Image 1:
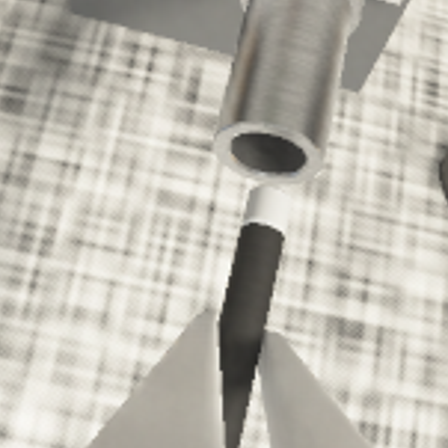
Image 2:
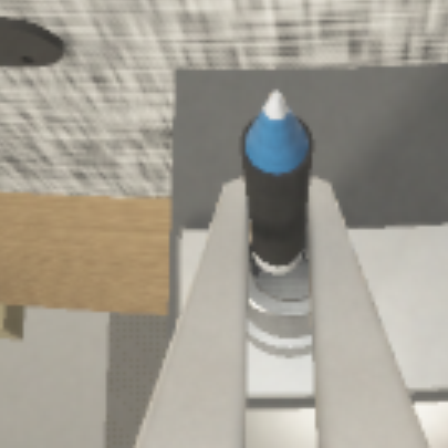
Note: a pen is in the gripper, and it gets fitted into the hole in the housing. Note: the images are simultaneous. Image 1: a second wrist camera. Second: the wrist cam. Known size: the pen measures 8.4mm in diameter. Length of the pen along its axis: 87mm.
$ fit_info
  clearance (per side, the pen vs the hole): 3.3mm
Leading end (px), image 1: [271, 193]
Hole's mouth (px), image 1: [267, 156]
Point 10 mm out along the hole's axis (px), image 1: [257, 201]
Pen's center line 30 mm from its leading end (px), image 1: [238, 341]
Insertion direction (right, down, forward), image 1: [0.23, -0.89, 0.39]
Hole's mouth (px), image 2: [291, 260]
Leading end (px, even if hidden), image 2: [278, 252]
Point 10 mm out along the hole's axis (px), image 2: [291, 250]
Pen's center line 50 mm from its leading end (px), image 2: [277, 183]
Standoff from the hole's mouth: 8 mm
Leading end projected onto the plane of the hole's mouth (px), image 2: [278, 259]
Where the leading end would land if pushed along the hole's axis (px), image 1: [278, 159]
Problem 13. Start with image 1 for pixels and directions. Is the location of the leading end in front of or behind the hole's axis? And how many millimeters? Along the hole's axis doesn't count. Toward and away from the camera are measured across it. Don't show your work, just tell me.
0 mm
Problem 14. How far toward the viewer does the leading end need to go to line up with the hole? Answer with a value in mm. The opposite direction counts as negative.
0
